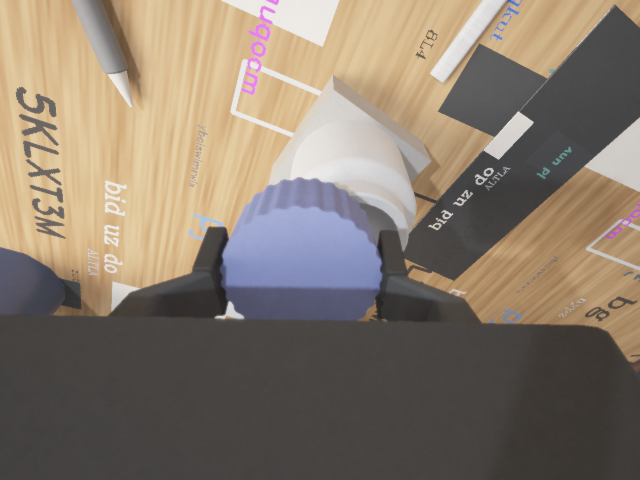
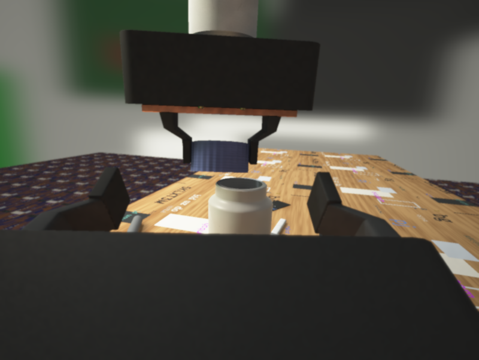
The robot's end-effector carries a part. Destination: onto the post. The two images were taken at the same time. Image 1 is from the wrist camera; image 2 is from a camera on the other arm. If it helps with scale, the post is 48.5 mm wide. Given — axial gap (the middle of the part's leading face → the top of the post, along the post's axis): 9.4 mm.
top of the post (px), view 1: (352, 241)
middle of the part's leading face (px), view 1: (304, 242)
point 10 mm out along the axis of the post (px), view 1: (353, 256)
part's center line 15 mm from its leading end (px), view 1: (303, 262)
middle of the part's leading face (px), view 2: (219, 171)
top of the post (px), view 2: (241, 183)
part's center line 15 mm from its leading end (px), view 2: (220, 155)
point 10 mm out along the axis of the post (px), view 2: (241, 172)
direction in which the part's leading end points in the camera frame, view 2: [-0.03, 1.00, 0.05]
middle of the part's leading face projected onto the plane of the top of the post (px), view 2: (219, 181)
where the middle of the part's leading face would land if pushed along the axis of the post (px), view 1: (305, 227)
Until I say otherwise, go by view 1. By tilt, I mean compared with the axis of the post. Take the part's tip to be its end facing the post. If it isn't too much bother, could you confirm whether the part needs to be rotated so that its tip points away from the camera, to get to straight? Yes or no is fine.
No
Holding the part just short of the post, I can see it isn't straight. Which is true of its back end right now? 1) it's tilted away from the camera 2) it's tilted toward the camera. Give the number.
2
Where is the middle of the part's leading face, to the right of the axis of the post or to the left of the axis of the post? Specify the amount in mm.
20 mm left
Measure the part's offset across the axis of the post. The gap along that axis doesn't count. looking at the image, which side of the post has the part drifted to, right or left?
left
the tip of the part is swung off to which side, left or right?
left
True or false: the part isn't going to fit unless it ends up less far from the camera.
False
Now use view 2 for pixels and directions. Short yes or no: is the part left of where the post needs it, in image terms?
Yes
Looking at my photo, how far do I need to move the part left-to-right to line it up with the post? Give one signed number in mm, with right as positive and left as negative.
+21 mm
